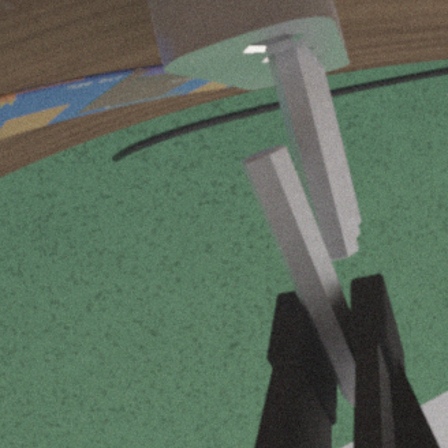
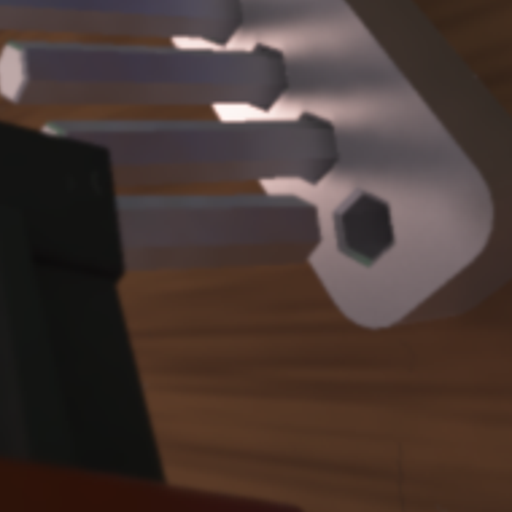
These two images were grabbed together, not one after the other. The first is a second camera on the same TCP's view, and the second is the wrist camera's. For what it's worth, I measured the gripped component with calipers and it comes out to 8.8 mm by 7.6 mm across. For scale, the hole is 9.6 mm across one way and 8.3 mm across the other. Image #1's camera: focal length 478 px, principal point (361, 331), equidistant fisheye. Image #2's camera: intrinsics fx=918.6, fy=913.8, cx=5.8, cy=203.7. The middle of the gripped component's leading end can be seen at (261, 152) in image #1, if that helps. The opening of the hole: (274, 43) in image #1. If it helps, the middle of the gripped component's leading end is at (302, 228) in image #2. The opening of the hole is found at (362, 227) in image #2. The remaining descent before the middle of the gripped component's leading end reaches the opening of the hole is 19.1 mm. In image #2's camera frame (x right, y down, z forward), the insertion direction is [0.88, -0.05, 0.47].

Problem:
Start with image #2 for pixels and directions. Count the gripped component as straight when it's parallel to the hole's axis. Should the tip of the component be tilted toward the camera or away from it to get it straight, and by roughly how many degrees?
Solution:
Away from the camera, 8°
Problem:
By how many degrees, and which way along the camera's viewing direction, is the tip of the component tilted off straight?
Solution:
8° toward the camera
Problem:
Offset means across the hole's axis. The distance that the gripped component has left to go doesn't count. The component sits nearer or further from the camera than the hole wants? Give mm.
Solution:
Nearer, 7.3 mm.
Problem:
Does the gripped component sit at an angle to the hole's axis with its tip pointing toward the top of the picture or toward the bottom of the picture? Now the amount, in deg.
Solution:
3 deg down
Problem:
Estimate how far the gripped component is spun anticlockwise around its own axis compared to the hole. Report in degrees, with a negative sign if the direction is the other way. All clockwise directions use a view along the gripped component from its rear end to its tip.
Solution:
+3
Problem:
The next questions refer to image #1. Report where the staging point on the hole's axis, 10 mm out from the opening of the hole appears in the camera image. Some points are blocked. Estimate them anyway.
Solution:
(287, 94)
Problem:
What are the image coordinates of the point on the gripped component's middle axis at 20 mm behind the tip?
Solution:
(302, 250)
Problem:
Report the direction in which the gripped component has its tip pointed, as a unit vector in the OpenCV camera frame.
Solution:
[-0.31, -0.81, -0.50]
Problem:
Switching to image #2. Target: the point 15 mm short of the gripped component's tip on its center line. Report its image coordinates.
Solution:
(197, 231)
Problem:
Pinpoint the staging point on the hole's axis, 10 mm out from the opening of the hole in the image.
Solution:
(311, 231)
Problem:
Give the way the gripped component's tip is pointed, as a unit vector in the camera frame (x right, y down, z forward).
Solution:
[0.94, -0.01, 0.34]
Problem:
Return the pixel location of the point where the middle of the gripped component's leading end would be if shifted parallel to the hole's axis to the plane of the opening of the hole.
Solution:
(406, 220)
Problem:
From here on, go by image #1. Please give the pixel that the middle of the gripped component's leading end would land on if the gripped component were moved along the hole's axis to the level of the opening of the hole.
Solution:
(235, 50)
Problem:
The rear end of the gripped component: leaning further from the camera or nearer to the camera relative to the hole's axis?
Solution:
further
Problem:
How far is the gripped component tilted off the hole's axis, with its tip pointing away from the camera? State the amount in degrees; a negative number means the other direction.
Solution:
-6
